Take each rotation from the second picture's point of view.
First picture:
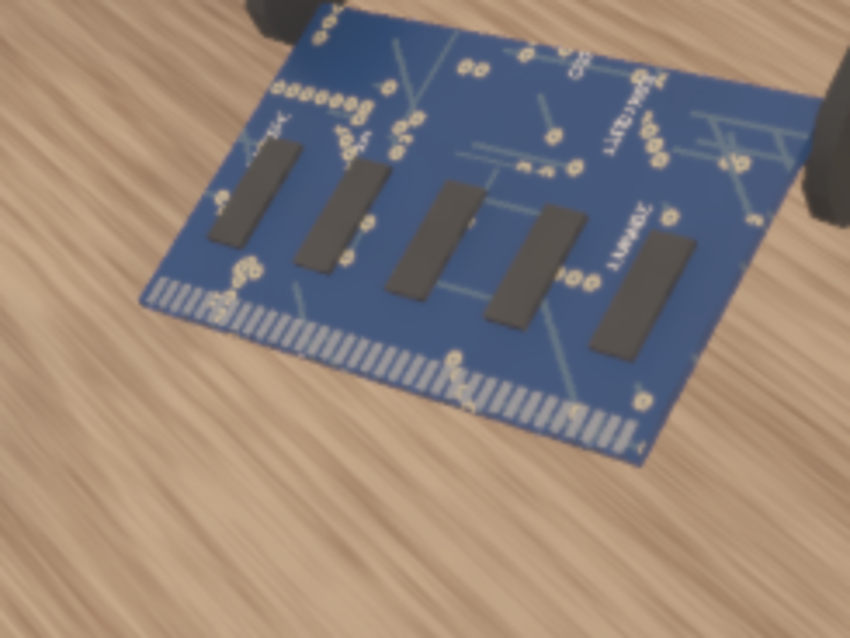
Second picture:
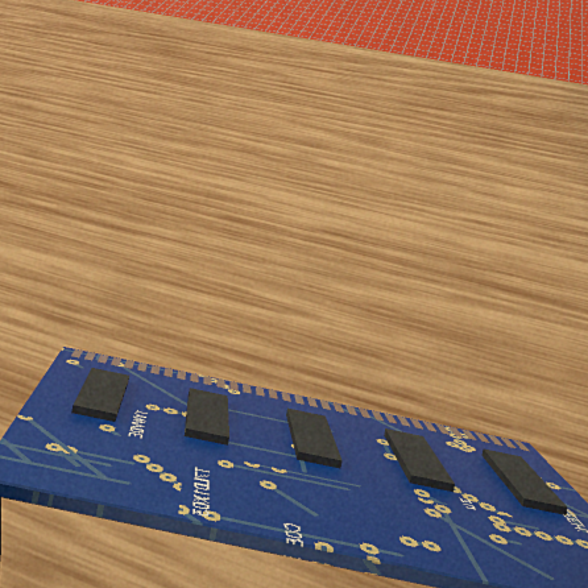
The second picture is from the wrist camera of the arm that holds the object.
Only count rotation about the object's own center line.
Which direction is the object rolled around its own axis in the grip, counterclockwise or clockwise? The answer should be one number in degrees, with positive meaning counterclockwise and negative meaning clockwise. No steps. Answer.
-12
